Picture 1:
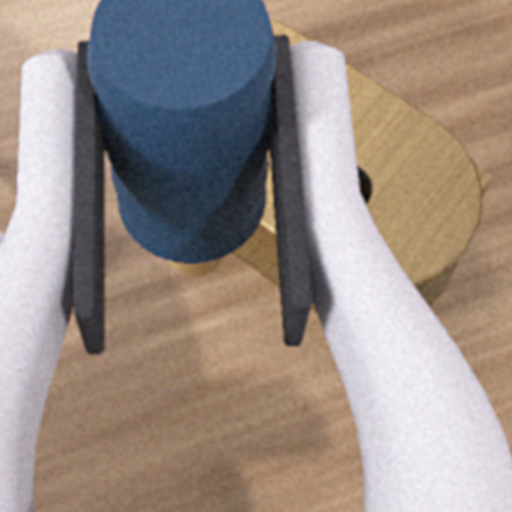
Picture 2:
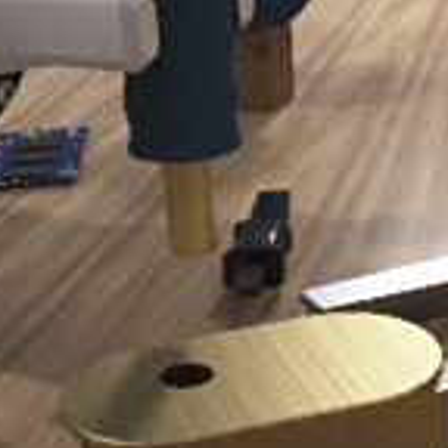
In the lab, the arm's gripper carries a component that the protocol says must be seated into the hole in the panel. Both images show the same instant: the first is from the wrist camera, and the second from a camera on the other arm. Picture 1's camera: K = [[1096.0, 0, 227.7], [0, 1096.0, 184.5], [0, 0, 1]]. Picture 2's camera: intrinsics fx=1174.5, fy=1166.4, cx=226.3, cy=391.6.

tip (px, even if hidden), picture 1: (195, 250)
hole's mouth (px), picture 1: (345, 187)
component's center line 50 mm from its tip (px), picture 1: (182, 54)
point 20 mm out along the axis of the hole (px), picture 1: (361, 123)
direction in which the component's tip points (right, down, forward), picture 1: [0.00, 0.44, 0.90]
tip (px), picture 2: (194, 250)
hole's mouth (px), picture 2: (186, 375)
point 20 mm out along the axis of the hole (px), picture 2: (174, 255)
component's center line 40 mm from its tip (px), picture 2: (173, 8)
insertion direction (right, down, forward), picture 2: [0.07, 0.88, 0.48]
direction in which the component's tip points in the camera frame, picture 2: [0.07, 0.88, 0.47]
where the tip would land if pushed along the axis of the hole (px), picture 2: (198, 303)
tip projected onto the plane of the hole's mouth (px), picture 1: (196, 276)
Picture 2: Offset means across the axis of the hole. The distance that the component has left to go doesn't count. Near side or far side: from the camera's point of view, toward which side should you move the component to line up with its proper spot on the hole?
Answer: Near side
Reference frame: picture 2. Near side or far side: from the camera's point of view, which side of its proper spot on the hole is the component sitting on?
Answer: Far side
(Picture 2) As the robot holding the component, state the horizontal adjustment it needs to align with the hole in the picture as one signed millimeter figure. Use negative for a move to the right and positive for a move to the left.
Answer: +3.1 mm
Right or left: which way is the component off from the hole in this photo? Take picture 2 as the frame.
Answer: It's off to the right.
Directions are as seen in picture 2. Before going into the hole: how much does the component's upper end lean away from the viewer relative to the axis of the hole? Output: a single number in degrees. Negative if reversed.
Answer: +1
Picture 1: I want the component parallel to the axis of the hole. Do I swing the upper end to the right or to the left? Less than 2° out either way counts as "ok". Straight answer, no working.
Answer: ok
